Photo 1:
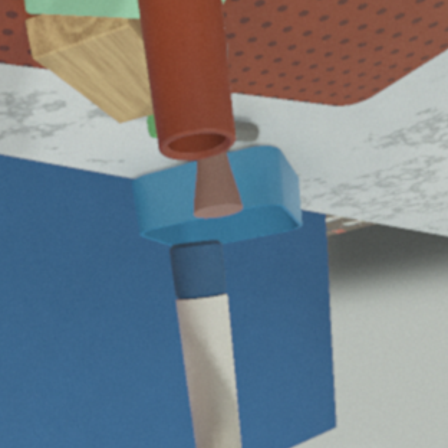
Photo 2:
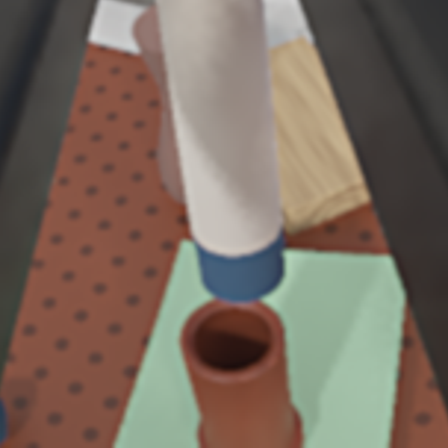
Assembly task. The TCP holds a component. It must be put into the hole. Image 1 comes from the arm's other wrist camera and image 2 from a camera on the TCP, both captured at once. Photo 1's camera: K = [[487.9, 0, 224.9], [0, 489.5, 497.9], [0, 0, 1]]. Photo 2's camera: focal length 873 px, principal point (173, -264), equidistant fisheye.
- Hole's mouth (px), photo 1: (197, 146)
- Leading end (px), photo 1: (195, 242)
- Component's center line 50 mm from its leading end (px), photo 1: (217, 433)
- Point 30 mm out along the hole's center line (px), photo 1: (214, 284)
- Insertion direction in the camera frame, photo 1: [-0.12, -0.94, -0.31]
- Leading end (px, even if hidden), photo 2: (243, 276)
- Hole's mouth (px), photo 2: (231, 335)
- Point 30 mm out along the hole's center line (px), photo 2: (214, 242)
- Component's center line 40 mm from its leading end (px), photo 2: (220, 79)
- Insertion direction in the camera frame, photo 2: [0.13, 0.93, 0.36]
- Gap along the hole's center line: 20.0 mm
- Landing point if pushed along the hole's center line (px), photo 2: (252, 335)
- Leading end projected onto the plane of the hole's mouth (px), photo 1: (182, 148)
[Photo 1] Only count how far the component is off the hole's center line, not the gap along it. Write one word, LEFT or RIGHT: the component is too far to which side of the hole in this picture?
LEFT
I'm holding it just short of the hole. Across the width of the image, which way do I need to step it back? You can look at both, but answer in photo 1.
To the right.
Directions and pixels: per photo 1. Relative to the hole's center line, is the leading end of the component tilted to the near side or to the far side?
Near side
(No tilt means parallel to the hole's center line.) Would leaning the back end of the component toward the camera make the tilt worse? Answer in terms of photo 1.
No
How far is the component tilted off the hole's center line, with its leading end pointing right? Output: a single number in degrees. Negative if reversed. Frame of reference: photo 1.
1
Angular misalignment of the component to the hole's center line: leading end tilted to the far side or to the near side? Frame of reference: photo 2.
Near side
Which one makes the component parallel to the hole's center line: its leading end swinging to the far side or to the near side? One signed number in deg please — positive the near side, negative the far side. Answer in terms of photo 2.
-8
